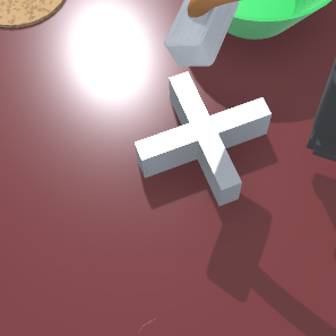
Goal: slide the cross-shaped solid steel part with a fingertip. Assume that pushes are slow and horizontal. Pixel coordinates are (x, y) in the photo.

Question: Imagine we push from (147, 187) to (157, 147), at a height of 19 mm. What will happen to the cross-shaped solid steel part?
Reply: It slides, and turns clockwise by about 20° (seen from above).
